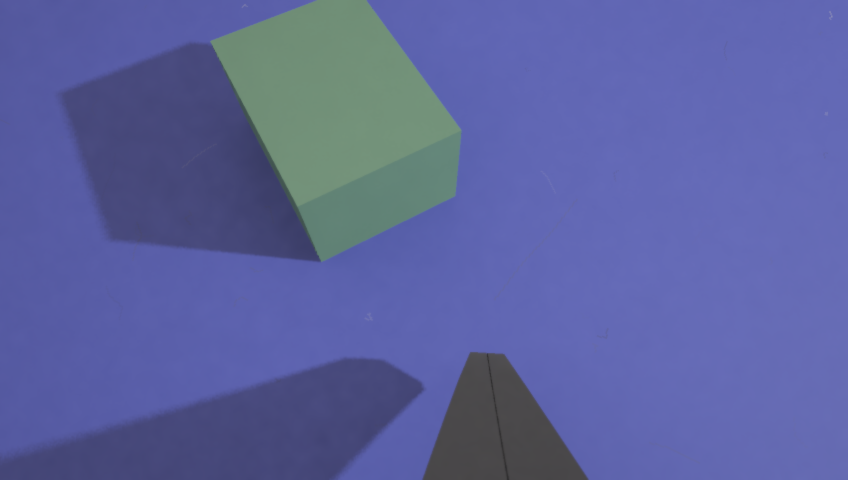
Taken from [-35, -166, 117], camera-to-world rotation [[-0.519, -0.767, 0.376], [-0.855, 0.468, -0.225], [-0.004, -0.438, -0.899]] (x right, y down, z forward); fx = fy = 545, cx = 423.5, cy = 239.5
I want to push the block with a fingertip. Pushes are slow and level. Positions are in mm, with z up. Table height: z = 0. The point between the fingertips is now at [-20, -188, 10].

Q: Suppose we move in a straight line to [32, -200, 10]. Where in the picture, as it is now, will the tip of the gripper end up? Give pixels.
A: [403, 154]

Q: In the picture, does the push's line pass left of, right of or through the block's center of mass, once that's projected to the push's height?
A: Right of it

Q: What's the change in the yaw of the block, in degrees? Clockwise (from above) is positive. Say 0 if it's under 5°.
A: -12
